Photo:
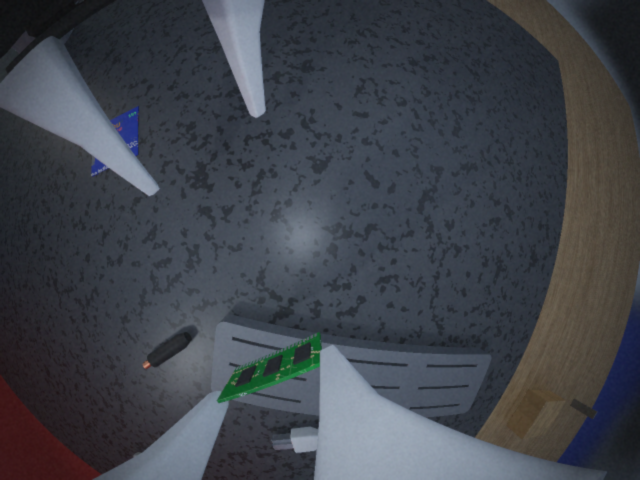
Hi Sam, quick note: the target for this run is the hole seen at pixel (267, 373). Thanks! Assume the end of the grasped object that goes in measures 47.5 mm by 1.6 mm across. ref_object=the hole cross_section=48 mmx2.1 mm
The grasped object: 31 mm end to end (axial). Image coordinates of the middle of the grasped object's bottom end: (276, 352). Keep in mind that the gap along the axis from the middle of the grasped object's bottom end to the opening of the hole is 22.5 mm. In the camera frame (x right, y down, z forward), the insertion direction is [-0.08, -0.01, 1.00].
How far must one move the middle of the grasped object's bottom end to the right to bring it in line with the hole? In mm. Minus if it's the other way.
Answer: -2.5
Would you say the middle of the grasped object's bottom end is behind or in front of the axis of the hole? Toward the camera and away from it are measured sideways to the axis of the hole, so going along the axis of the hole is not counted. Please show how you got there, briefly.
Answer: Leading end at (276, 352), hole at (267, 373)
Gap along the axis ≈ 22.5 mm
Pushed straight in, it lands at (279, 335)
Its miss has a component of 39.4 px toward the viewer
Scale that way ≈ 1.45 px/mm
Offset = 39.4 / 1.45 = 27.2 mm
=> In front
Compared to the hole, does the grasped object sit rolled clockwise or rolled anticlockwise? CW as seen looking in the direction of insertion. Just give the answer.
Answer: Anticlockwise
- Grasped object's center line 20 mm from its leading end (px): (270, 372)
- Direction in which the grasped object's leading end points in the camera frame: [-0.03, 0.00, 1.00]
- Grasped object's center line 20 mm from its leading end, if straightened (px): (272, 373)
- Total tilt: 3°
